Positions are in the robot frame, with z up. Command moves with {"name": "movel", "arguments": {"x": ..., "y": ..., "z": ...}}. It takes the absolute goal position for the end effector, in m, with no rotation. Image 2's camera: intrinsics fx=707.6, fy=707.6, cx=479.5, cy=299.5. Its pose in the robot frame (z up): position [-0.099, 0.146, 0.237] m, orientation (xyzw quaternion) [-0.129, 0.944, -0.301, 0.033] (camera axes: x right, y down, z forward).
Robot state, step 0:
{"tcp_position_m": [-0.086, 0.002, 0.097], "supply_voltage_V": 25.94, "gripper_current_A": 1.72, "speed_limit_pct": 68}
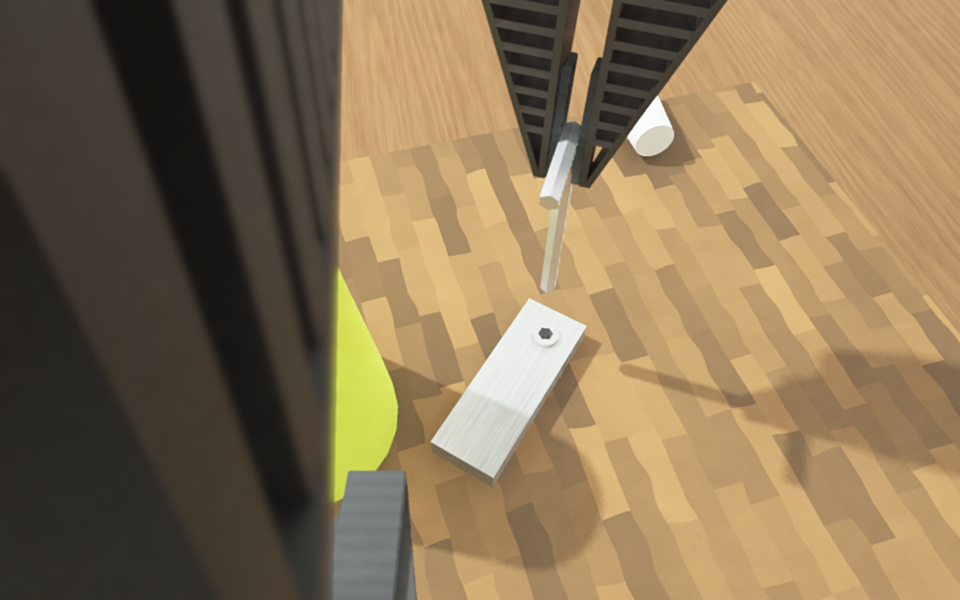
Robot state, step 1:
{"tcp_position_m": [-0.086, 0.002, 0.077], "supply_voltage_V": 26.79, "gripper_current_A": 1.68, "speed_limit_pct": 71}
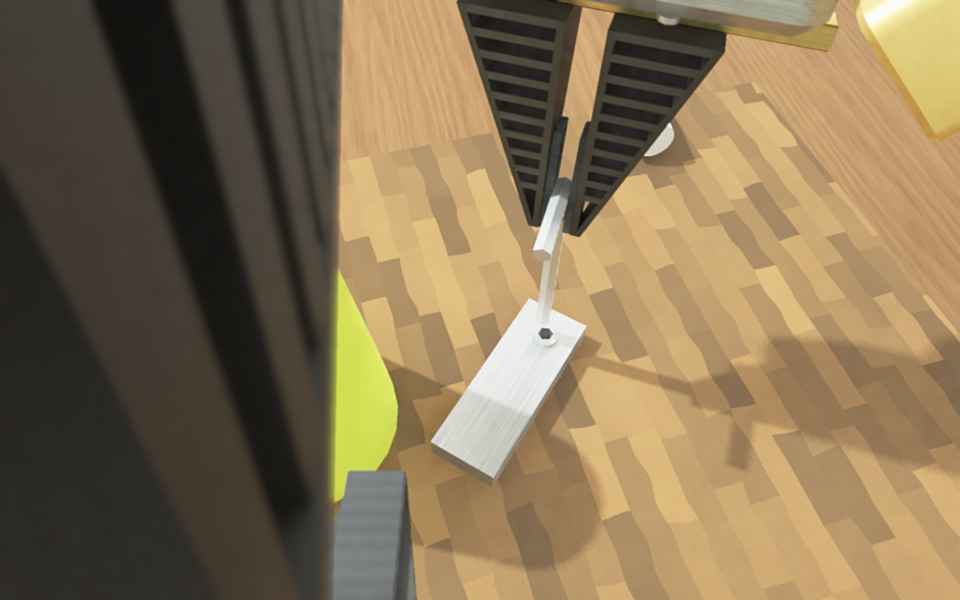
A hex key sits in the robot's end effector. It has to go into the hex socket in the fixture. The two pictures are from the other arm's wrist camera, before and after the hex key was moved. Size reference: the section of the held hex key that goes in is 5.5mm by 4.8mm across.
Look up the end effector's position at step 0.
[-0.086, 0.002, 0.097]
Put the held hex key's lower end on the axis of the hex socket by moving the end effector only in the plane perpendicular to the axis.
{"name": "movel", "arguments": {"x": -0.088, "y": 0.002, "z": 0.077}}
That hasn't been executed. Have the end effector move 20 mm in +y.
{"name": "movel", "arguments": {"x": -0.086, "y": 0.022, "z": 0.077}}
